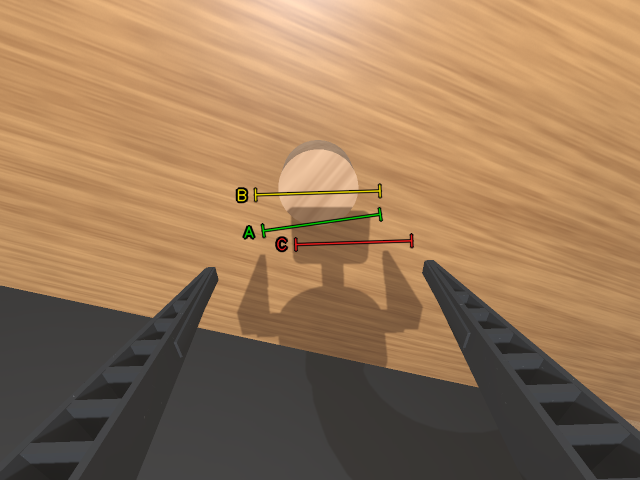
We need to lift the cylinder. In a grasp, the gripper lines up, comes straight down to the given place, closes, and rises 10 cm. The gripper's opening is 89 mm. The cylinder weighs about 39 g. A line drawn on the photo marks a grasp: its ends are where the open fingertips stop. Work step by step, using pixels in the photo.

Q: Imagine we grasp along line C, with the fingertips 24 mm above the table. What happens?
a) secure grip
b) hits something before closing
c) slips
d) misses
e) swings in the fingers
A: Open fingertips: (295, 244) and (411, 240)
Way in: clear.
Between the pads: nothing. They close 15 mm to the side of it.
Answer: d
